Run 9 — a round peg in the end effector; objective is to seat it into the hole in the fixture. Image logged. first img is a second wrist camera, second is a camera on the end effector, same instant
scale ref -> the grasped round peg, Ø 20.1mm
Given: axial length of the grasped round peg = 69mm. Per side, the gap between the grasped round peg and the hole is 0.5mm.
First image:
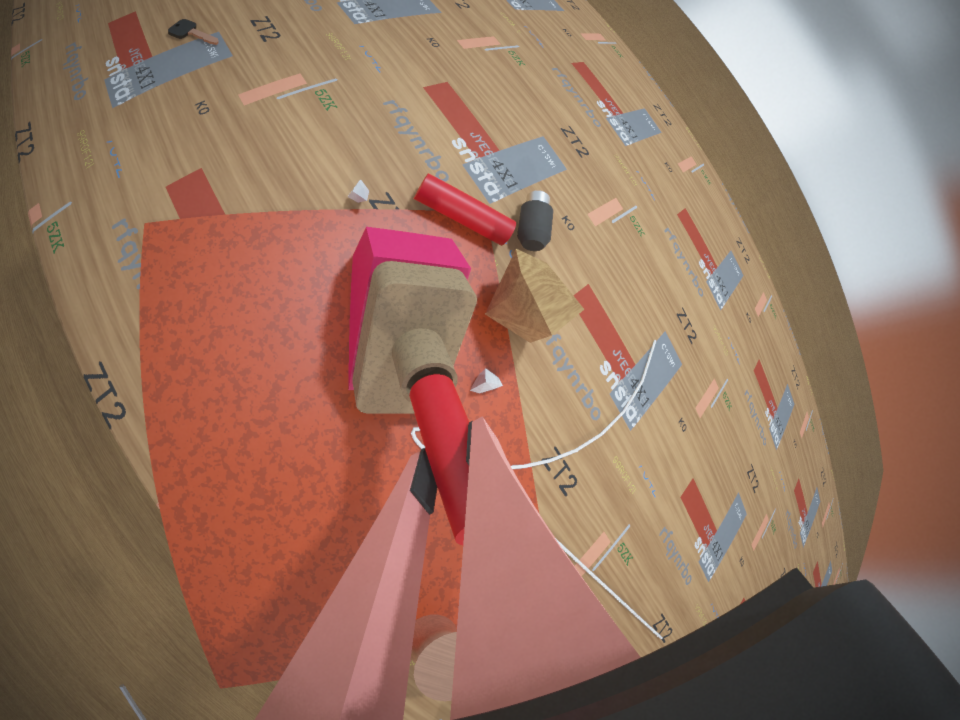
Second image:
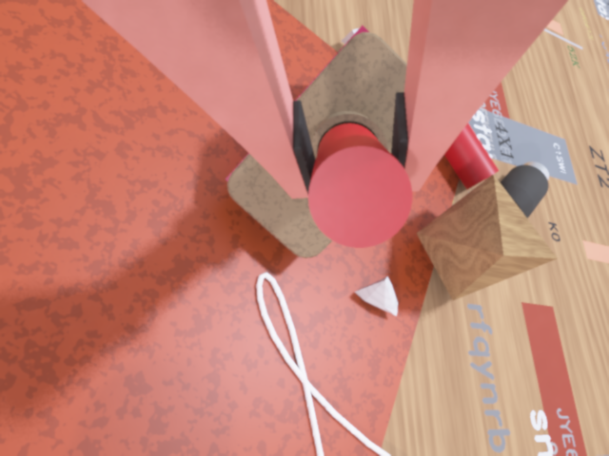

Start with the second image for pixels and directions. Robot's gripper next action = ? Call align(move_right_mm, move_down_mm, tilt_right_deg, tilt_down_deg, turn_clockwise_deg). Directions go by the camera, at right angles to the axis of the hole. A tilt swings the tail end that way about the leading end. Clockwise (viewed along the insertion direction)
align(0.1, -0.1, 0, 0, 0)
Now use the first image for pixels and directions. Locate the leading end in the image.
[432, 391]
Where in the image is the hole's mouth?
[429, 385]
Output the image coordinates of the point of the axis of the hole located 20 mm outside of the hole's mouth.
[441, 418]
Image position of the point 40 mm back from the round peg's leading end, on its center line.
[458, 465]
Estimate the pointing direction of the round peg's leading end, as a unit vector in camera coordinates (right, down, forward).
[-0.32, -0.64, 0.70]
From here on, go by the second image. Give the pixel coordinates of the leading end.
[348, 155]
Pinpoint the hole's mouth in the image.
[348, 153]
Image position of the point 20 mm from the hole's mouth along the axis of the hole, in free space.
[350, 161]
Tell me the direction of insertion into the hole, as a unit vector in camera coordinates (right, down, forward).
[0.05, -0.26, 0.97]
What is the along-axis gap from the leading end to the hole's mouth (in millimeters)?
4.2 mm
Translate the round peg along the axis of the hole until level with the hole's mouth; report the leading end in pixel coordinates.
[348, 153]
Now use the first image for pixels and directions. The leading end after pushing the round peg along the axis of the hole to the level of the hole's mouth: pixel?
[429, 385]
